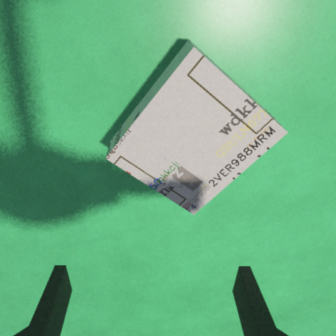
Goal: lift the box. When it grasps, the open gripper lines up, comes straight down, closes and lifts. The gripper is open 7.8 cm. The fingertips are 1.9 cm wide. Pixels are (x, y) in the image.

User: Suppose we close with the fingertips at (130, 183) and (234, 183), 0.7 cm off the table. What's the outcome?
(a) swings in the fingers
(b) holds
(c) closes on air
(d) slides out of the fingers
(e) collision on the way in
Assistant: d
